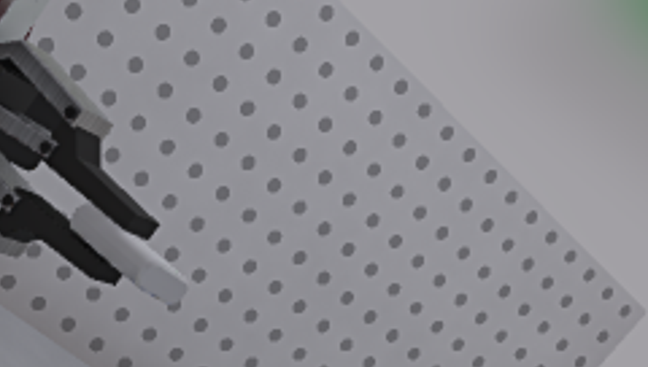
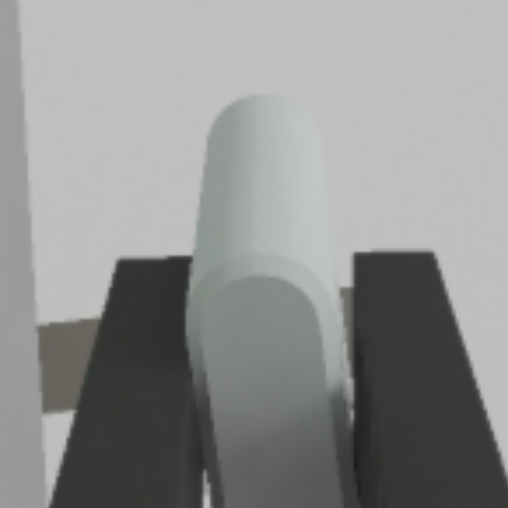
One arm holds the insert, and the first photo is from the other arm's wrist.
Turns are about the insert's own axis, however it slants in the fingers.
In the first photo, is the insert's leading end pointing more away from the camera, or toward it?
Toward

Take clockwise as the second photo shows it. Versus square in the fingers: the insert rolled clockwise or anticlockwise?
Anticlockwise
